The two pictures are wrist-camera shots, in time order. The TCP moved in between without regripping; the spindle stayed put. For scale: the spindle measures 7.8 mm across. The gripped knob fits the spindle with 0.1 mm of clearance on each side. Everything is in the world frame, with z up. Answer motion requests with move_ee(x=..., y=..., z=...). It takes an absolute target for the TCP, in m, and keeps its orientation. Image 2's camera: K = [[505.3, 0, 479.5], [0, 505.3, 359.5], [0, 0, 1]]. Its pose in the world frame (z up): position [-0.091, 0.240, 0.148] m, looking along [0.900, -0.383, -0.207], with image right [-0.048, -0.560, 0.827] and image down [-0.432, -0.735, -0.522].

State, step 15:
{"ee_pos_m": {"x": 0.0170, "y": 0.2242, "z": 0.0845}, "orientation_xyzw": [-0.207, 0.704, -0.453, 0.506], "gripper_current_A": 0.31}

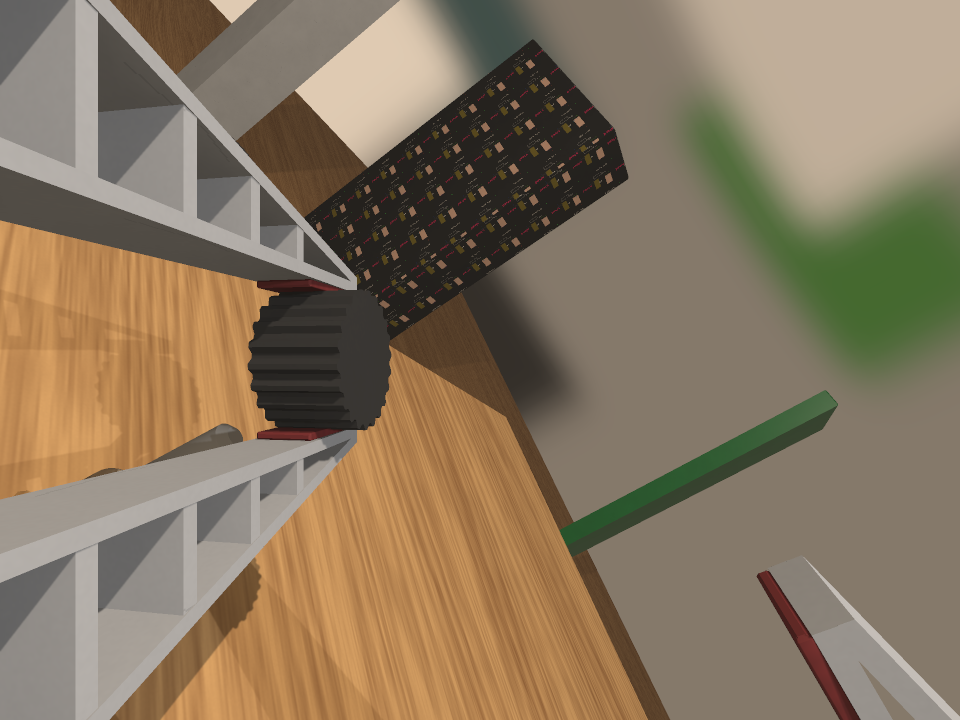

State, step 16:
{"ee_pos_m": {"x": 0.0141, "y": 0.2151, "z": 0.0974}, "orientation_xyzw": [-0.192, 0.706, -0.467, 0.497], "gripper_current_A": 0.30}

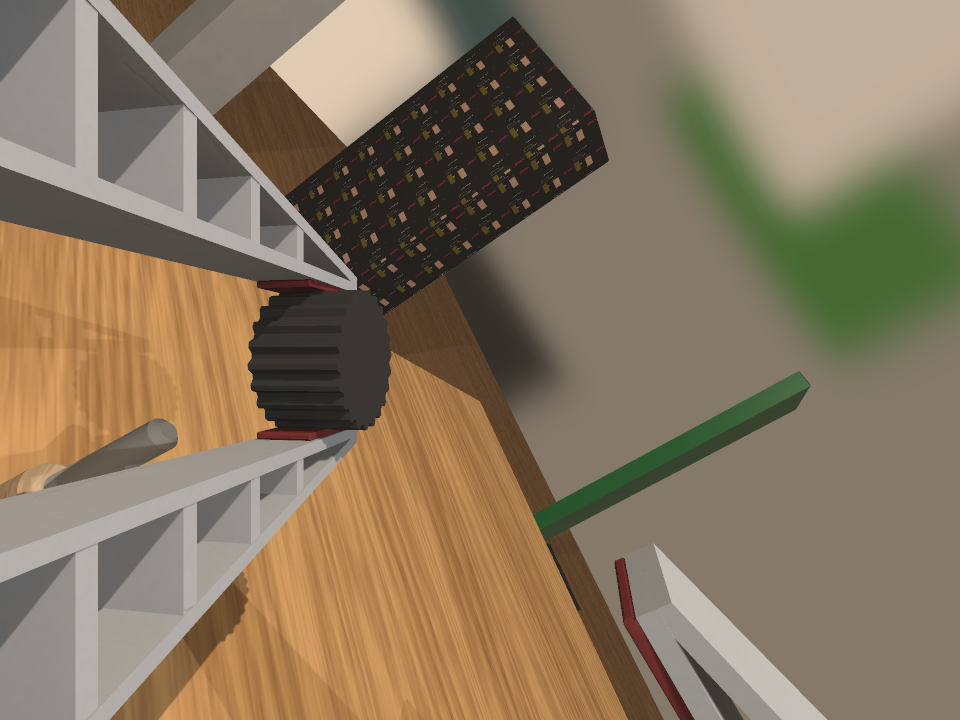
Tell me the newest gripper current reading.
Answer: 0.30 A
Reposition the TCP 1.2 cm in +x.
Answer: move_ee(x=0.0261, y=0.2151, z=0.0974)
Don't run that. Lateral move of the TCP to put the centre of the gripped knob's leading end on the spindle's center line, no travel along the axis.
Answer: move_ee(x=0.0174, y=0.2133, z=0.0972)
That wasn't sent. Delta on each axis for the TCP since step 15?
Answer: {"x": -0.0029, "y": -0.0091, "z": 0.0129}
